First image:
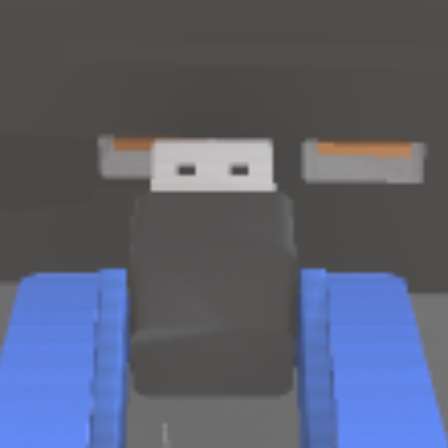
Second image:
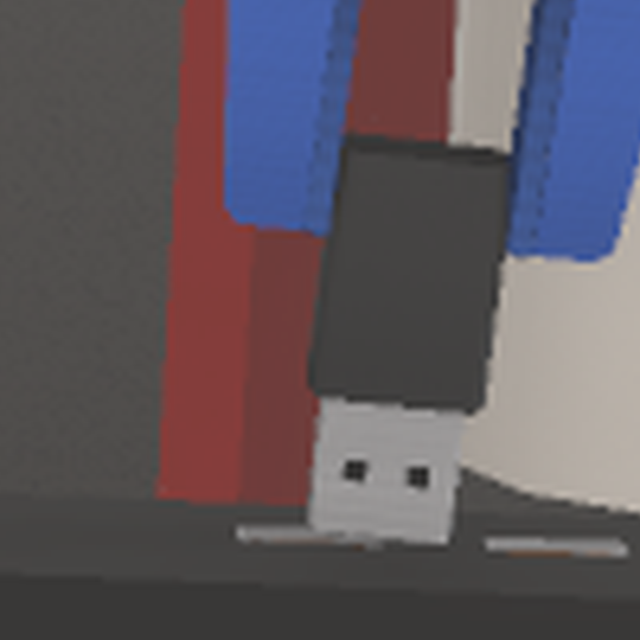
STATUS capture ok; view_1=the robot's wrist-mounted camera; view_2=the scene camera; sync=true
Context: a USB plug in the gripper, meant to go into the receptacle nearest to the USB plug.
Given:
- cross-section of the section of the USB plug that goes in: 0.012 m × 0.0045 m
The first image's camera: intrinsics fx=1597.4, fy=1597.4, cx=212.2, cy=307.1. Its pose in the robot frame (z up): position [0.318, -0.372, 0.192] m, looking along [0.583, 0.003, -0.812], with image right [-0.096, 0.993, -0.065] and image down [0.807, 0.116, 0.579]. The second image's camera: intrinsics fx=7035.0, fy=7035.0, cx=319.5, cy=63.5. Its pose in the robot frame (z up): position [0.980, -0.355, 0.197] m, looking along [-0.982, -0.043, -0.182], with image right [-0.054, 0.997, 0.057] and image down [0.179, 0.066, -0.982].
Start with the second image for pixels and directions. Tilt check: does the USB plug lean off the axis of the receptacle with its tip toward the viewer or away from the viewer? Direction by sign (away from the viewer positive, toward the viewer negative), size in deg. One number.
1
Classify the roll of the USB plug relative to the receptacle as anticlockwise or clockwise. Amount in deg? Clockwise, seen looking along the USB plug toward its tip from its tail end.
1° clockwise
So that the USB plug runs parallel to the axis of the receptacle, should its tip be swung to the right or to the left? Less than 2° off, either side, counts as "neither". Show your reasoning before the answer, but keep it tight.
Tip at (376, 531)
30 mm back along its center line: (421, 189)
If it were straight, that would be at (397, 185)
The difference has a component of 23.8 px to the right
At about 11.92 px/mm, that's 23.8 / 11.92 = 2.0 mm
Its tail end leans asin(2.0 / 30) = 4° that way, so its tip points to the left
So: right
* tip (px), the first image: (212, 158)
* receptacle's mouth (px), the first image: (158, 157)
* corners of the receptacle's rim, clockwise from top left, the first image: (98, 135), (218, 138), (218, 178), (100, 176)
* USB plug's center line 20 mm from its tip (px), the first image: (212, 272)
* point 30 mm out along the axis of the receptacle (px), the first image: (127, 329)
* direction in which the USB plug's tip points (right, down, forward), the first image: [0.00, -0.60, 0.80]
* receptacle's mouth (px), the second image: (310, 536)
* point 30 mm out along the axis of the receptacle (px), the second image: (330, 190)
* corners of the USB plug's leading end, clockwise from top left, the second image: (305, 517), (445, 532), (448, 546), (307, 531)
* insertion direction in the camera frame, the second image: [-0.06, 0.98, 0.18]
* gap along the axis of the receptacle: 0.6 mm
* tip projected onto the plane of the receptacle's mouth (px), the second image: (376, 538)
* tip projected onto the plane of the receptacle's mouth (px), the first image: (213, 155)
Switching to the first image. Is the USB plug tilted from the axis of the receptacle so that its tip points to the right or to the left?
left
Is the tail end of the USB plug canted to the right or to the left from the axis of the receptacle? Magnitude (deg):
4° right
